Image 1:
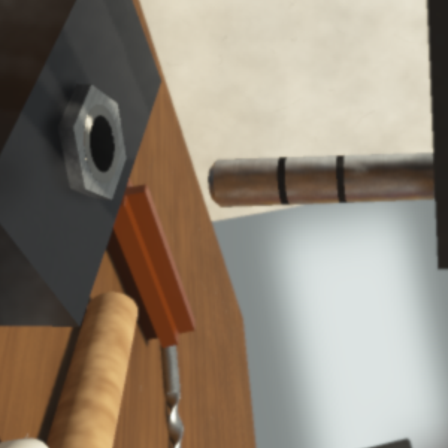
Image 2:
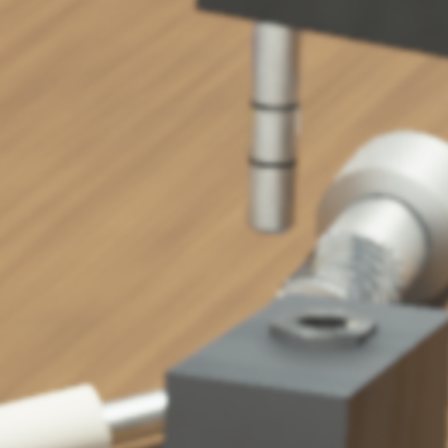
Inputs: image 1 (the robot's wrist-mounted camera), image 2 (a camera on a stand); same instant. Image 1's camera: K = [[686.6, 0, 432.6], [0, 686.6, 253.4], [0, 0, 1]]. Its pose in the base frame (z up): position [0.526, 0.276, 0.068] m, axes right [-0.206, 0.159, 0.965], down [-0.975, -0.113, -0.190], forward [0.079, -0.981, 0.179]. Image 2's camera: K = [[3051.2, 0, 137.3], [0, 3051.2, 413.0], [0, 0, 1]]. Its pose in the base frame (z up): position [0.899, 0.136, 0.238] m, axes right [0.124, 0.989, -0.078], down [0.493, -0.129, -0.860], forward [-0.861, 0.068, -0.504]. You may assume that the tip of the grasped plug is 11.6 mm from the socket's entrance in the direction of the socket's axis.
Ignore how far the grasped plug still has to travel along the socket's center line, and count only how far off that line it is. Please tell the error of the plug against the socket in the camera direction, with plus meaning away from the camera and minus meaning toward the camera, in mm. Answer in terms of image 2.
+2.1 mm

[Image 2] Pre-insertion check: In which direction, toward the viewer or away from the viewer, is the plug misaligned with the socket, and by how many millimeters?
Away from the viewer, 2.1 mm
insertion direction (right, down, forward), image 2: [-0.02, 0.96, 0.29]
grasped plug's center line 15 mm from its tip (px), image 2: (274, 117)
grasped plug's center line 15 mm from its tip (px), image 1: (327, 179)
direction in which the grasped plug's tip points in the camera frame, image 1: [-1.00, 0.04, -0.05]
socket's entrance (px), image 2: (322, 322)
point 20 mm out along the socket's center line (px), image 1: (267, 147)

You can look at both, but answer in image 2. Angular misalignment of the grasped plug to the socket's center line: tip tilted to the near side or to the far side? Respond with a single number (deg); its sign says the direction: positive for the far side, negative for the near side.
+3

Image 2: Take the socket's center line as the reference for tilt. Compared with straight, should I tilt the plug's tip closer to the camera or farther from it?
Closer to the camera.

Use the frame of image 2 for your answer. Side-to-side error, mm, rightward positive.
-7.2 mm
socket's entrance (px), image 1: (102, 144)
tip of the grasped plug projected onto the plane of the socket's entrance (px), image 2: (267, 316)
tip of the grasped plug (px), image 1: (212, 183)
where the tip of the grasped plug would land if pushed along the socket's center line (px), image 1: (123, 182)
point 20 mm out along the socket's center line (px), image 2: (328, 171)
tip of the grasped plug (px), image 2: (270, 229)

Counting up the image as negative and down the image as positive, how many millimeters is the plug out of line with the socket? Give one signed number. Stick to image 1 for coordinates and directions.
+4.7 mm

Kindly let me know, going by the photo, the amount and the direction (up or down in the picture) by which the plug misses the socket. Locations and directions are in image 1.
Down, 4.7 mm
